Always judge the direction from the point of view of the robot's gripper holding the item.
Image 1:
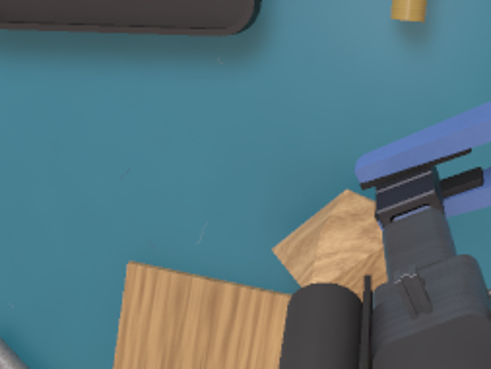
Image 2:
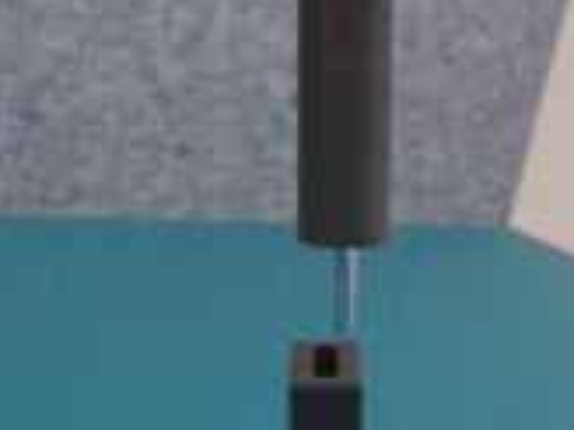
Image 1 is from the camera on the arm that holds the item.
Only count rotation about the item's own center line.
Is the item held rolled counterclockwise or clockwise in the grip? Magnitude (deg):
Counterclockwise, 21°
